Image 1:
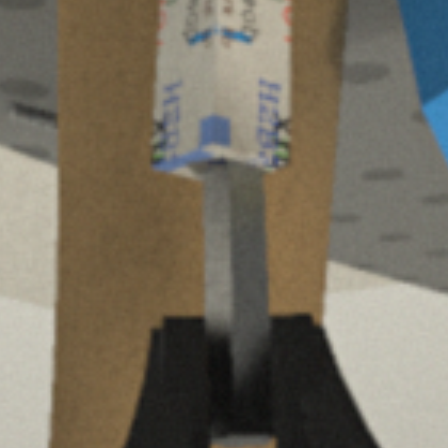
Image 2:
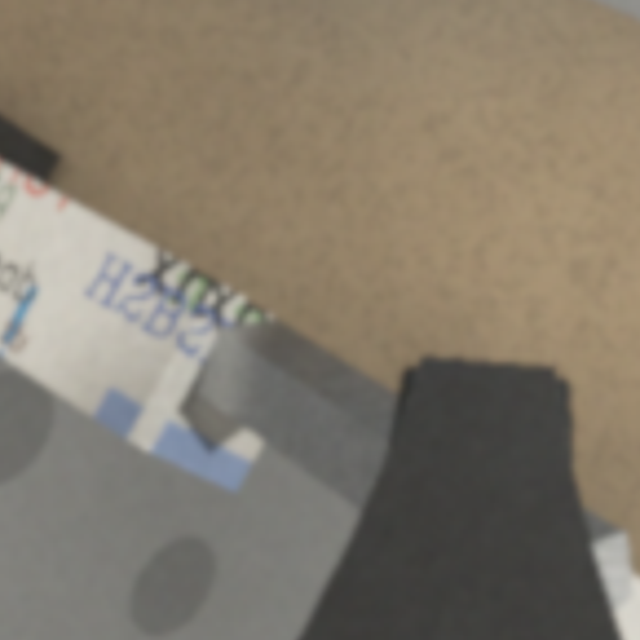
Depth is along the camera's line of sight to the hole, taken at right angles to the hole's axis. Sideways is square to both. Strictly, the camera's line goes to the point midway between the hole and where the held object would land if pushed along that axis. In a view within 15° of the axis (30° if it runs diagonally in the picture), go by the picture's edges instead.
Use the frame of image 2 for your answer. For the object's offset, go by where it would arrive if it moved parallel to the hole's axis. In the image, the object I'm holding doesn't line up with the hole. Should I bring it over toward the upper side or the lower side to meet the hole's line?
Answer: lower
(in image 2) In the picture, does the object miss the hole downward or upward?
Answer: It misses upward in the picture.
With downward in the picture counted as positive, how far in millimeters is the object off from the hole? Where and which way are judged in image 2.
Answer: -3 mm
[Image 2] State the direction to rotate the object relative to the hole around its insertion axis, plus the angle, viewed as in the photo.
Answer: clockwise, 16°
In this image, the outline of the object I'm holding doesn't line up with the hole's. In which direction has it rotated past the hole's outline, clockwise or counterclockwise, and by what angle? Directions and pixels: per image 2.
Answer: Counterclockwise, 16°.
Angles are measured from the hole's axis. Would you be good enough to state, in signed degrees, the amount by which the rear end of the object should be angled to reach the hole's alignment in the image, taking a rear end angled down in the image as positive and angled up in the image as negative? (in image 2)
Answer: -3°
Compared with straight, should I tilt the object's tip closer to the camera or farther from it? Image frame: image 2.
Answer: Closer to the camera.
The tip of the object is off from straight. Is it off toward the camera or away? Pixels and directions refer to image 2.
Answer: away
